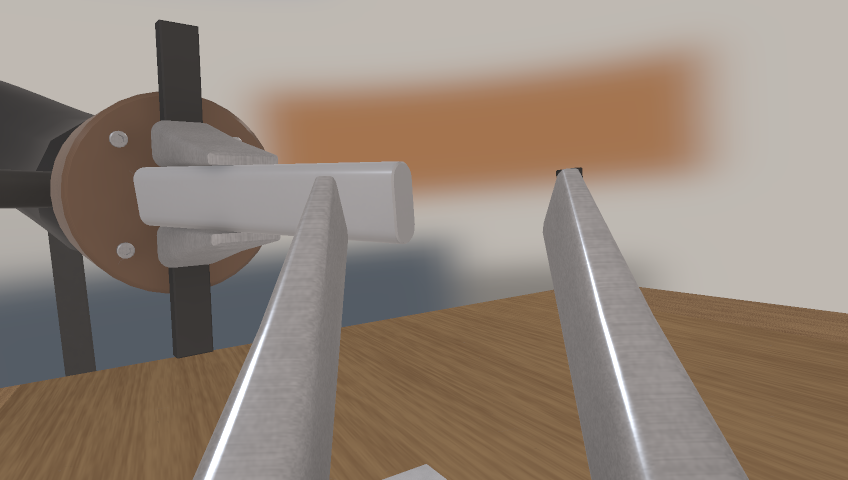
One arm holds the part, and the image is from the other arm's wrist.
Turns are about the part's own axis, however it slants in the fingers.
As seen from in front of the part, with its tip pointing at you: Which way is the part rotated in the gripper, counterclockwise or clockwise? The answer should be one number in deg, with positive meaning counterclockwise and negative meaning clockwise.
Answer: 7
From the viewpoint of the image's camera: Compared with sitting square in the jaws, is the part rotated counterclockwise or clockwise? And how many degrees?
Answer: 7 degrees counterclockwise
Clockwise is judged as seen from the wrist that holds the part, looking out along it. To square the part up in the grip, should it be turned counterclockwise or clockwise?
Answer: Counterclockwise
